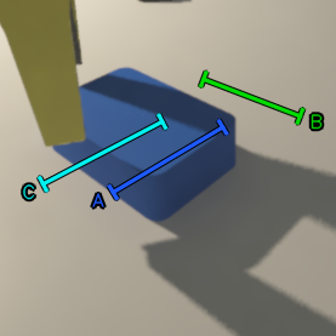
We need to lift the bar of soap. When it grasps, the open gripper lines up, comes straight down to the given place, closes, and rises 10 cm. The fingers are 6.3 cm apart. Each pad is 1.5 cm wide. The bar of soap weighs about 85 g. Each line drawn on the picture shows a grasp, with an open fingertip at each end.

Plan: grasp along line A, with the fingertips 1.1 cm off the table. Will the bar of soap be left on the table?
No.
